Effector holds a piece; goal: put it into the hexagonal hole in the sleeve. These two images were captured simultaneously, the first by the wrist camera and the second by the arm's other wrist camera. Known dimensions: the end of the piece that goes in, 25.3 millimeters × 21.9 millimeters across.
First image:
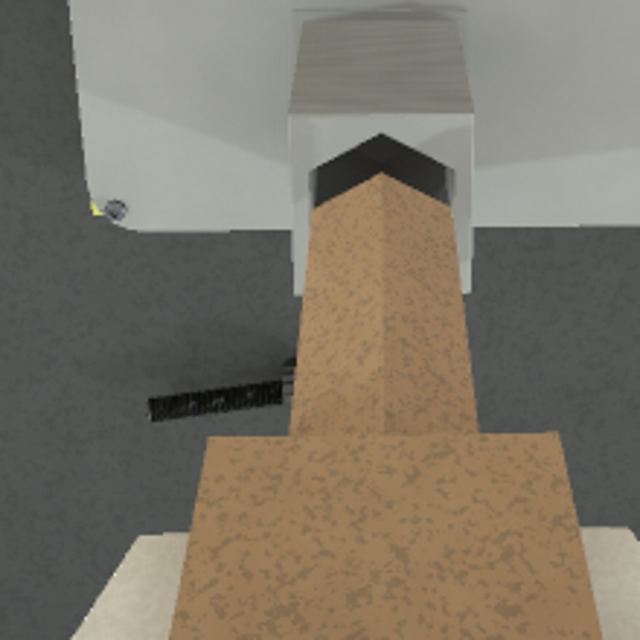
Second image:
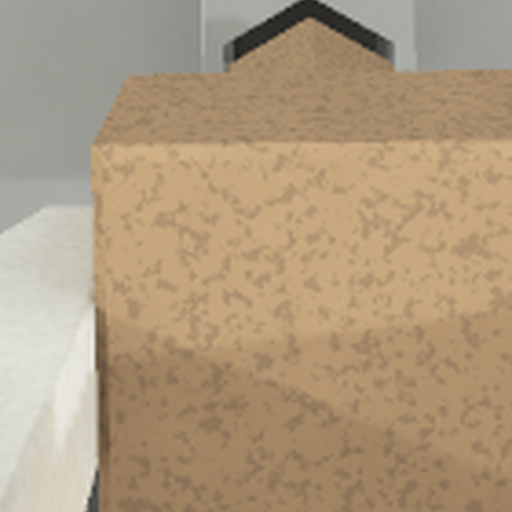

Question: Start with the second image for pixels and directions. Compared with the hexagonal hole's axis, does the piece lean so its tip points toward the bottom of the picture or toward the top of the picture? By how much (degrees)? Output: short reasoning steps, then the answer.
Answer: Tip at (310, 108)
50 mm back along its center line: (322, 219)
If it were straight, that would be at (320, 219)
The difference has a component of 0.7 px toward the bottom of the picture
At about 9.82 px/mm, that's 0.7 / 9.82 = 0.1 mm
Its back end leans asin(0.1 / 50) = 0° that way
Final answer: 0°
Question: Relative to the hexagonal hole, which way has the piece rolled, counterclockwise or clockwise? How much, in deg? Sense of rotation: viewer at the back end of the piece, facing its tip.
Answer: 0°
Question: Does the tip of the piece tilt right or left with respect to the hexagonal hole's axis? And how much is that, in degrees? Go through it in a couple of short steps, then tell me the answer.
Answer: Tip at (310, 108)
50 mm back along its center line: (322, 219)
If it were straight, that would be at (320, 219)
The difference has a component of 1.1 px right
At about 9.95 px/mm, that's 1.1 / 9.95 = 0.1 mm
Its back end leans asin(0.1 / 50) = 0° that way
Final answer: 0°
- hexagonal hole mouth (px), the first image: (382, 207)
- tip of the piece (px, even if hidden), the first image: (382, 240)
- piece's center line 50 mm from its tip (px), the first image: (384, 476)
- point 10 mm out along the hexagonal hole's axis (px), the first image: (382, 240)
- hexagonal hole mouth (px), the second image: (309, 92)
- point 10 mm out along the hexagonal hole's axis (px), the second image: (310, 108)
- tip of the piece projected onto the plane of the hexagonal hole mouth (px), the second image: (309, 92)
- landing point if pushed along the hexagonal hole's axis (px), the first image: (382, 207)
